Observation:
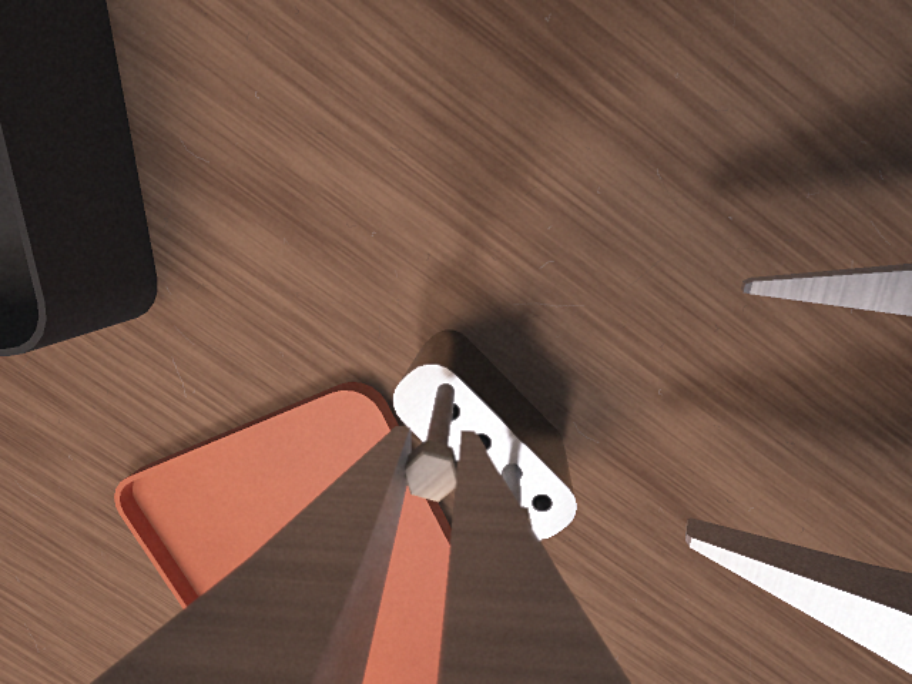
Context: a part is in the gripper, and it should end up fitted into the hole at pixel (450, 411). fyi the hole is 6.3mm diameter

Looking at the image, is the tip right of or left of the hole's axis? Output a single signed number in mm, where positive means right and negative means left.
-3.1

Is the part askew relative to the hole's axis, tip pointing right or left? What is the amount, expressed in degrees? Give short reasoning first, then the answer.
Tip at (445,392)
30 mm back along its center line: (437,437)
If it were straight, that would be at (430,436)
The difference has a component of 7.6 px right
At about 4.09 px/mm, that's 7.6 / 4.09 = 1.9 mm
Its tail end leans asin(1.9 / 30) = 4° that way, so its tip points left
Answer: 4° left

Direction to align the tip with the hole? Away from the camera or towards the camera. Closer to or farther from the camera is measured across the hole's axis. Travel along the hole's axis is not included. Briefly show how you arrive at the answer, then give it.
Tip at (445,392), hole at (450,411)
Gap along the axis ≈ 7.2 mm
Pushed straight in, it lands at (448,383)
Its miss has a component of 26.1 px towards the camera
Scale that way ≈ 2.91 px/mm
Offset = 26.1 / 2.91 = 9.0 mm
Answer: Away
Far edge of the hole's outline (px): (447,420)
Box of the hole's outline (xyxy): [440, 402, 459, 420]
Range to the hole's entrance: 16.3 cm
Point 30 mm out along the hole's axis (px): (436,457)
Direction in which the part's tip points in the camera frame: [0.05, -0.27, 0.96]
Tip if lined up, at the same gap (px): (447,420)
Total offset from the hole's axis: 9.5 mm
